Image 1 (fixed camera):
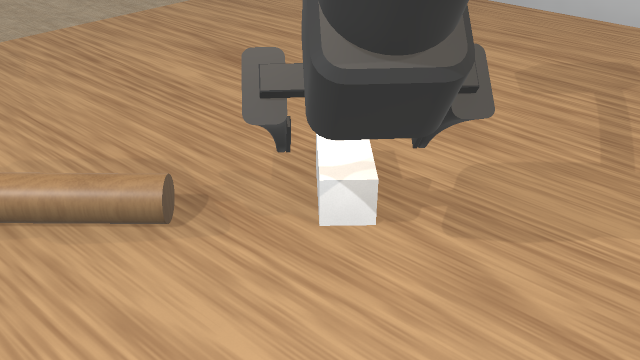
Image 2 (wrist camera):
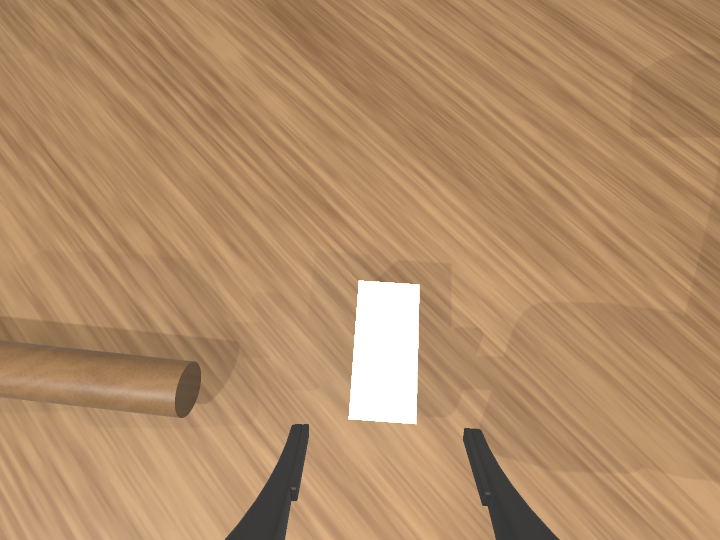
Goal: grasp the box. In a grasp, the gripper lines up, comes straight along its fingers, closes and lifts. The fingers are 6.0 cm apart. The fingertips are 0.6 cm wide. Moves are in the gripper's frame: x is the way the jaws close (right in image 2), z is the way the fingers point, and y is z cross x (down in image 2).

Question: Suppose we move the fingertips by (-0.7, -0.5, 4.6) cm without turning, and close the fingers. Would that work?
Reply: Yes.

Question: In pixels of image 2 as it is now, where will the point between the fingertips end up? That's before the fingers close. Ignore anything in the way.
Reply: (369, 352)

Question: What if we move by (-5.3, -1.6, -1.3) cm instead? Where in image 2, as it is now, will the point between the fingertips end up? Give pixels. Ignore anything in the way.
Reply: (237, 418)

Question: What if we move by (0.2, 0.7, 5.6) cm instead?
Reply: (384, 362)
